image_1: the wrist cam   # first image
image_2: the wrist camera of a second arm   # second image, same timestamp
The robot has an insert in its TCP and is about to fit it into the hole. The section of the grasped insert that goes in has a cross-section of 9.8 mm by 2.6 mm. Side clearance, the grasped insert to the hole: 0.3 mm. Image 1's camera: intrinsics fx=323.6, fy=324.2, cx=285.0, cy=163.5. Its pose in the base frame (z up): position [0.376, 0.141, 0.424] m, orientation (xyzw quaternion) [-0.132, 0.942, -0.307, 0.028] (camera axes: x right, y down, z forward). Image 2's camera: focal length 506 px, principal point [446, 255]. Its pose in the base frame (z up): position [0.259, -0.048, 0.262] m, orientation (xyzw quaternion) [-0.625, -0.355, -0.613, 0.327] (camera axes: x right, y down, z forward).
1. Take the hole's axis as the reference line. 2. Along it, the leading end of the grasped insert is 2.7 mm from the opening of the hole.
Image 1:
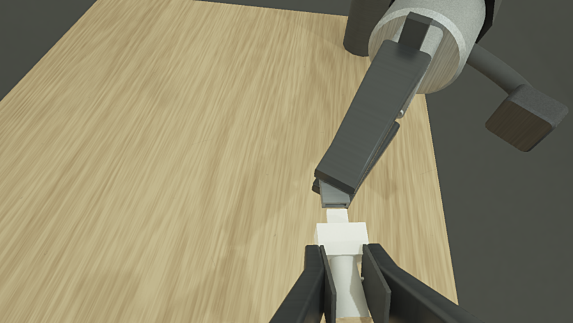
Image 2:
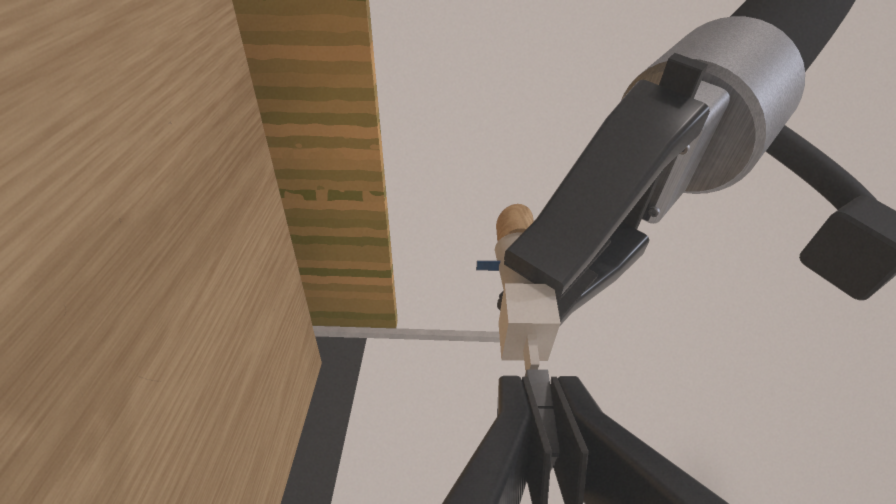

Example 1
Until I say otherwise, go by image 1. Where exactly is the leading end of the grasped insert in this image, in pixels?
[336, 210]

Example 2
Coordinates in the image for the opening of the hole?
[335, 205]

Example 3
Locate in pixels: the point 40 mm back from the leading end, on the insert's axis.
[346, 296]

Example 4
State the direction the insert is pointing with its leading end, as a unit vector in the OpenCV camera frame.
[-0.03, -0.84, 0.55]

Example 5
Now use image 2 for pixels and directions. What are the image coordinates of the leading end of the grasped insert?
[532, 372]

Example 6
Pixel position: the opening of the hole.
[534, 380]

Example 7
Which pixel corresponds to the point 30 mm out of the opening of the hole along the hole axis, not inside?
[523, 297]

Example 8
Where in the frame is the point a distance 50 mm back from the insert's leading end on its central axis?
[517, 245]

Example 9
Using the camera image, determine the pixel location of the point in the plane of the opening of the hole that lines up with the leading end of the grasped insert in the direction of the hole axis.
[534, 380]

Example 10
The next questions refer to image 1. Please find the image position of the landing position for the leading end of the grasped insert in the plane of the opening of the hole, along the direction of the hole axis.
[335, 205]

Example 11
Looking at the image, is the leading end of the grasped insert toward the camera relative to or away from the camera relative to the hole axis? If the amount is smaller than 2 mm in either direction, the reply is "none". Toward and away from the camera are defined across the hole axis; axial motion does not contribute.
none
